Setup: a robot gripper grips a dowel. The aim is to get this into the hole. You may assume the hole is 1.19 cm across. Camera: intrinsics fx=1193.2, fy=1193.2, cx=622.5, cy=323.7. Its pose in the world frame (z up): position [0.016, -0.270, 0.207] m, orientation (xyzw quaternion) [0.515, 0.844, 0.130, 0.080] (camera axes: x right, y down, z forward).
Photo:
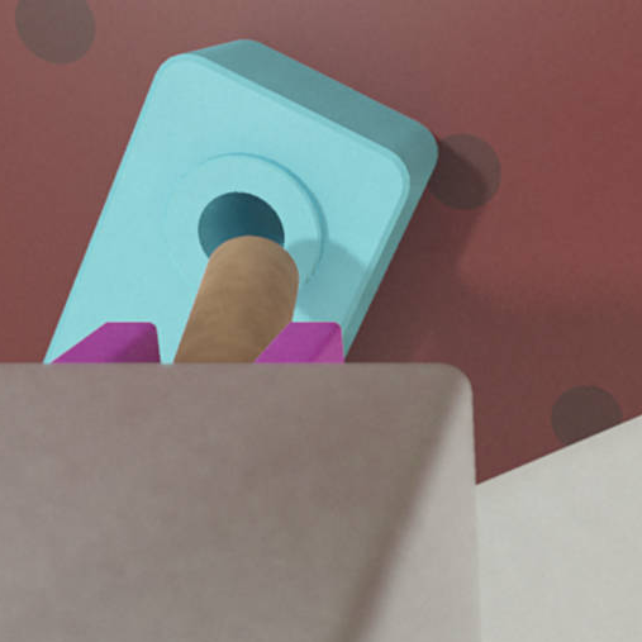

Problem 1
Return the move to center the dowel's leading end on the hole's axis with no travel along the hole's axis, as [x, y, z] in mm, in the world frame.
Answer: [0.0, -5.4, 0.0]
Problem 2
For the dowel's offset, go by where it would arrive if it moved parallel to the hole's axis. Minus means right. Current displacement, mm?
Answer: -5 mm
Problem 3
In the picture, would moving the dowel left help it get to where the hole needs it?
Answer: Yes
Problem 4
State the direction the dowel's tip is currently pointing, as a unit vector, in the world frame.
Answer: [-0.08, -0.22, -0.97]
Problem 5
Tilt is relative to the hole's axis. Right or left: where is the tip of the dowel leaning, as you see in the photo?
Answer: left
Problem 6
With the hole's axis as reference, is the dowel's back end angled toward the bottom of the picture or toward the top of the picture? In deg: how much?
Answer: down, 9.9 degrees
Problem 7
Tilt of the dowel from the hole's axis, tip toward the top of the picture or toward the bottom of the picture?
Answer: up
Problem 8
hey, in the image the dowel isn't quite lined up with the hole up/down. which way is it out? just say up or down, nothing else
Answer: down
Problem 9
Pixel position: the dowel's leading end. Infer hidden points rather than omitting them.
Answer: (254, 273)
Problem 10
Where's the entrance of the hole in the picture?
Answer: (241, 234)
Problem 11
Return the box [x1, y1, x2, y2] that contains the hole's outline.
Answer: [197, 191, 284, 276]
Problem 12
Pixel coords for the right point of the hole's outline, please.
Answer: (284, 234)
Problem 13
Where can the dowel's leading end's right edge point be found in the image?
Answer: (289, 271)
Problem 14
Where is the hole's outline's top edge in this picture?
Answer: (237, 191)
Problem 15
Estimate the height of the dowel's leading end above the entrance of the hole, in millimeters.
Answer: 11 mm
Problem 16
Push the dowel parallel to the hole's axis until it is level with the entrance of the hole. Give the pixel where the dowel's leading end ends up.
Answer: (278, 251)
